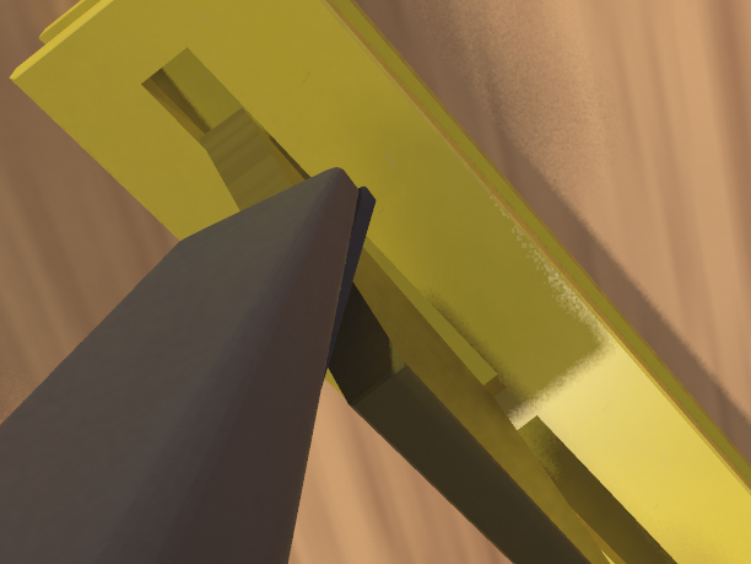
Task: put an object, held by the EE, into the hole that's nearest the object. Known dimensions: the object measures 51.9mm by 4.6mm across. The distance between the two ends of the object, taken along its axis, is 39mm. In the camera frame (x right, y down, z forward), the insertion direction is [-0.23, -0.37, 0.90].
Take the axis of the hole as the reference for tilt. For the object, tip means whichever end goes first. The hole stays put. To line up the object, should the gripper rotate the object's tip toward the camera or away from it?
Rotate the tip 11° away from the camera.
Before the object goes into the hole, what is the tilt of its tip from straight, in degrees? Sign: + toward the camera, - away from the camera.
+11°
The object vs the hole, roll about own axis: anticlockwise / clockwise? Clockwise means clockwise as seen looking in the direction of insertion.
clockwise
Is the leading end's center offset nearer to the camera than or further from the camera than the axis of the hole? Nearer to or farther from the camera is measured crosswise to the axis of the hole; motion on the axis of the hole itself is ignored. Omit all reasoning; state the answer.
further
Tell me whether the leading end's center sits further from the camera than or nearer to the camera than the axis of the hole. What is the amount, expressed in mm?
further, 1.0 mm
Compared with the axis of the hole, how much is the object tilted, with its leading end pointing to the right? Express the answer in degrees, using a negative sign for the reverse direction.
-17
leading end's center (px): (367, 286)
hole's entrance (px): (340, 247)
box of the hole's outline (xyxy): [140, 47, 508, 416]
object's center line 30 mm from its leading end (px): (490, 475)
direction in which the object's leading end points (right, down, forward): [-0.50, -0.49, 0.71]
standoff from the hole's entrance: 8.4 mm
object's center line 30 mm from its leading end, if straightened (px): (386, 445)
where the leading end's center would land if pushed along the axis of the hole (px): (364, 253)
